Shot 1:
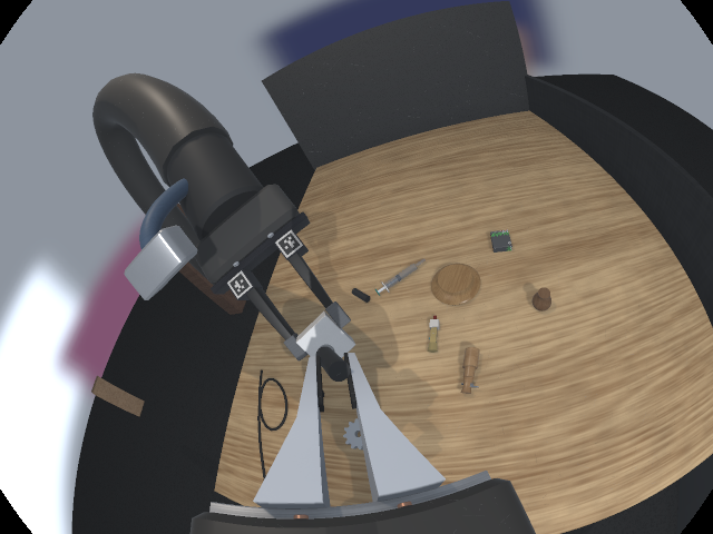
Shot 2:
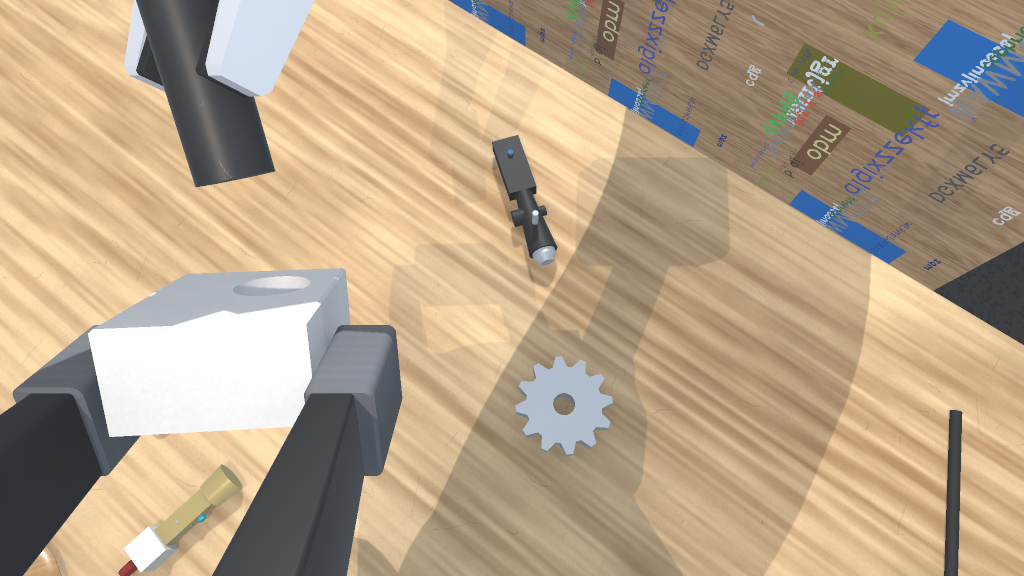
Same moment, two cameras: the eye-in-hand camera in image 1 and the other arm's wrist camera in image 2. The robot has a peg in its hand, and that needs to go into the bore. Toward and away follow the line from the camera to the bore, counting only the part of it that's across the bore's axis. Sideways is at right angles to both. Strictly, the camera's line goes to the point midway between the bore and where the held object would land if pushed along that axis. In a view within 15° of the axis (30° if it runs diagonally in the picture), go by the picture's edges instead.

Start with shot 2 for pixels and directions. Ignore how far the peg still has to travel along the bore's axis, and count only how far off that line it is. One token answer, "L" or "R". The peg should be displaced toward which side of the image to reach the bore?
R
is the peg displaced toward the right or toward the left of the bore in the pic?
toward the left
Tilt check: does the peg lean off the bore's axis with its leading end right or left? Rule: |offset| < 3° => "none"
right
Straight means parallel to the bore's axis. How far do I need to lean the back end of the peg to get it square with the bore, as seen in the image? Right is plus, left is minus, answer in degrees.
9°
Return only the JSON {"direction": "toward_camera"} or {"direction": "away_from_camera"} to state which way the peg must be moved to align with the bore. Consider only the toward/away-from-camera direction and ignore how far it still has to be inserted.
{"direction": "away_from_camera"}
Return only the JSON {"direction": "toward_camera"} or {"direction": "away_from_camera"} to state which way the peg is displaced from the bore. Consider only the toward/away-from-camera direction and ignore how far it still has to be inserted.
{"direction": "toward_camera"}
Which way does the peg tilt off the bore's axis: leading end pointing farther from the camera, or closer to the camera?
closer
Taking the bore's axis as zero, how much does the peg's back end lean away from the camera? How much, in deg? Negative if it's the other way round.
6
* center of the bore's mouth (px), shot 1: (326, 352)
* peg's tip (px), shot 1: (324, 355)
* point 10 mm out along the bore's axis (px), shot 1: (327, 357)
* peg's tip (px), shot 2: (236, 179)
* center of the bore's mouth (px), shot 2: (272, 285)
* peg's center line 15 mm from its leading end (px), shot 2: (205, 78)
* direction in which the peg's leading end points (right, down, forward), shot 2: [0.20, 0.95, 0.22]
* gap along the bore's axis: 18 mm
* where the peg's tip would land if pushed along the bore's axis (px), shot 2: (251, 293)
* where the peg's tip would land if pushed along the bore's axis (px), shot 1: (323, 346)
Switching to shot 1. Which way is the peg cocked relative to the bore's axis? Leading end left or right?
left
